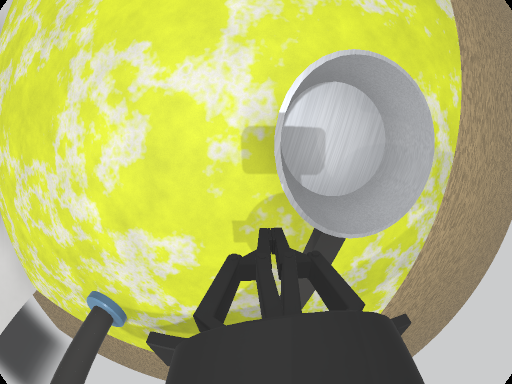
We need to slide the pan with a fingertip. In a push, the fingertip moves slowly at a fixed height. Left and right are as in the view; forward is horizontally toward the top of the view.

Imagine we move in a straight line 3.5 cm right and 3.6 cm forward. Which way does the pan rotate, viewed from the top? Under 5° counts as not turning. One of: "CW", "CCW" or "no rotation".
no rotation

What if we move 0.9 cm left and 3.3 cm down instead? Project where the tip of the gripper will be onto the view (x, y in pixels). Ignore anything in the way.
(257, 214)

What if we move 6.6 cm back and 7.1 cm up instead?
(272, 368)

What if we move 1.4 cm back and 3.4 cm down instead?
(267, 228)
